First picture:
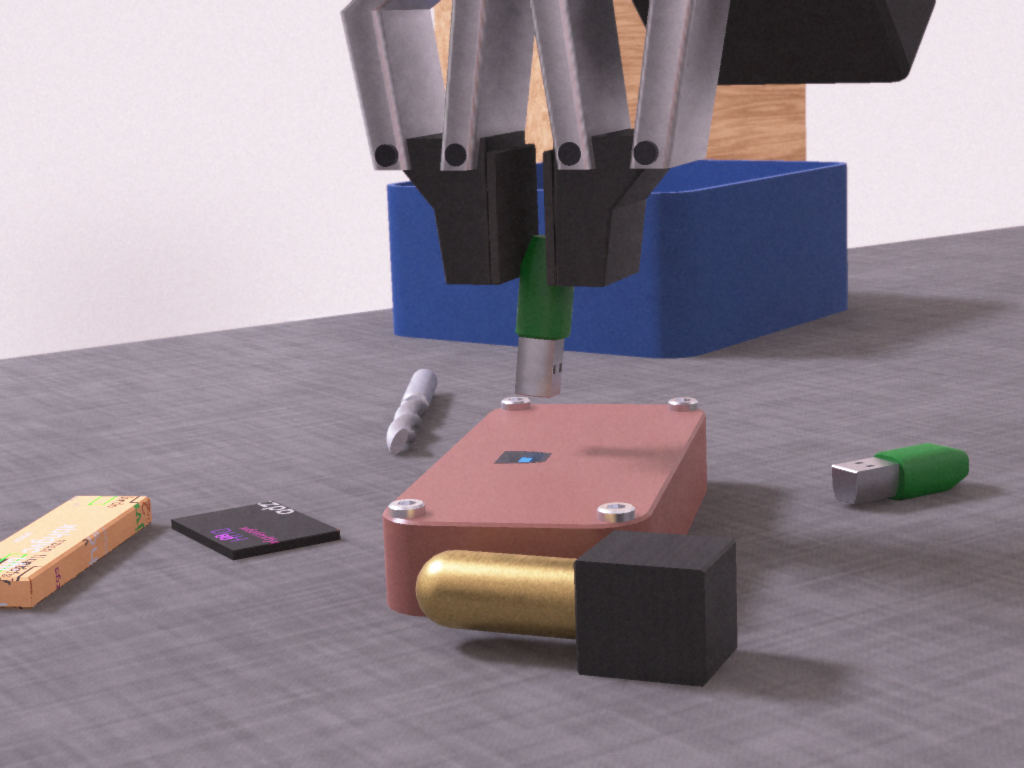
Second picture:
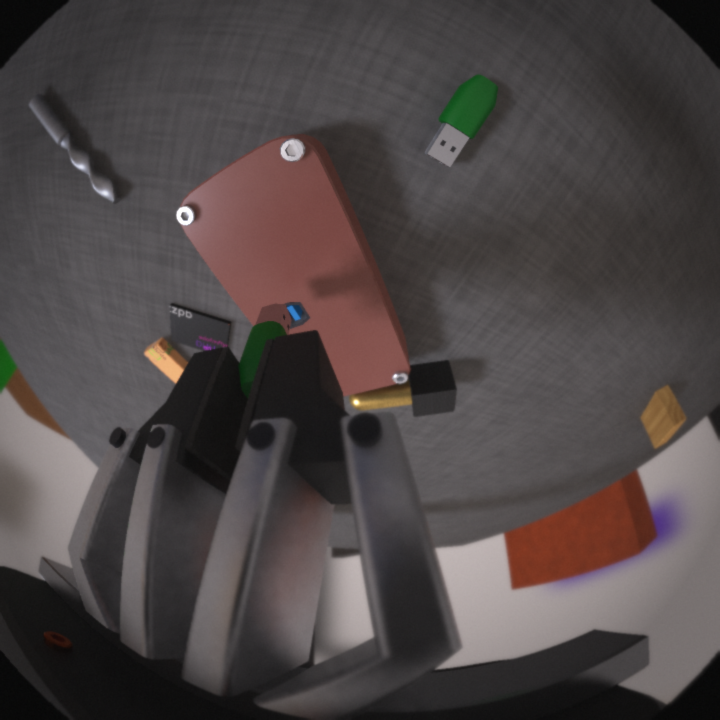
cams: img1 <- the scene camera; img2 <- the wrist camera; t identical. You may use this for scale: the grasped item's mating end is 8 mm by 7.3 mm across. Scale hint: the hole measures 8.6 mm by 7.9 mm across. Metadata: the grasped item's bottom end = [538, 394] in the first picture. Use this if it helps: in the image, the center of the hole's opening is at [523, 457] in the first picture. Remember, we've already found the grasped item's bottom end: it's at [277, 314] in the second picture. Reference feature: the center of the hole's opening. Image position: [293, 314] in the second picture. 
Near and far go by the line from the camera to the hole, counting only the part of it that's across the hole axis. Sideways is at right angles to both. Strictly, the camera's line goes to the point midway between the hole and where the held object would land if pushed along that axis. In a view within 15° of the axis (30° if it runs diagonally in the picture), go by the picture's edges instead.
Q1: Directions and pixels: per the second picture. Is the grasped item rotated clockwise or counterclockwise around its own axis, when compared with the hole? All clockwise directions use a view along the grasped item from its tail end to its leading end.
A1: clockwise
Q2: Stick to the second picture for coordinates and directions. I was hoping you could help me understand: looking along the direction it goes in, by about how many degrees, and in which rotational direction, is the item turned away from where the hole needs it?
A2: 10° clockwise
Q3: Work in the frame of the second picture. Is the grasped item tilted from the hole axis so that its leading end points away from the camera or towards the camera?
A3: away
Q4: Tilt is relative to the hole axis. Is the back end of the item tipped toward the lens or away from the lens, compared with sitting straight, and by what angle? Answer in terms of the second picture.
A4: Toward the lens, 6°
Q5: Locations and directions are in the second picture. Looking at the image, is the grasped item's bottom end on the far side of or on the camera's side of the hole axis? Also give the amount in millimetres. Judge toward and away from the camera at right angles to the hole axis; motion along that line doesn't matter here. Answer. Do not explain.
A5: camera's side, 7.3 mm
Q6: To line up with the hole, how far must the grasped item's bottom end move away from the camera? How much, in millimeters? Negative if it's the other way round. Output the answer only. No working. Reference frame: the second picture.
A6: +7.3
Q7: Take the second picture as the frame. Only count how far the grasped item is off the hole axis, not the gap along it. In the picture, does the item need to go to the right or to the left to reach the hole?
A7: It needs to go to the right.
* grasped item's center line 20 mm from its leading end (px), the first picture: [545, 296]
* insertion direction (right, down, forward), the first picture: [0.04, 0.98, 0.19]
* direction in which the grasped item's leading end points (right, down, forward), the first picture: [-0.07, 0.98, 0.16]
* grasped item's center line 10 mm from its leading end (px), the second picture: [272, 333]
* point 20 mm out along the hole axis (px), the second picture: [282, 354]
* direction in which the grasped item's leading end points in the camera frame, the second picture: [-0.08, -0.66, 0.75]
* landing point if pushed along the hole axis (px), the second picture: [284, 294]
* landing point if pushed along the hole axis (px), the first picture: [540, 447]
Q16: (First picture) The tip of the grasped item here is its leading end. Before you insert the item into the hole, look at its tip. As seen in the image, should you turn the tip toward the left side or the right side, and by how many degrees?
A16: The right side, 6 degrees
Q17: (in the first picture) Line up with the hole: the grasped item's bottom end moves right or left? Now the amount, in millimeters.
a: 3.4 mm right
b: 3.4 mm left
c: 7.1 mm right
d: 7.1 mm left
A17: b
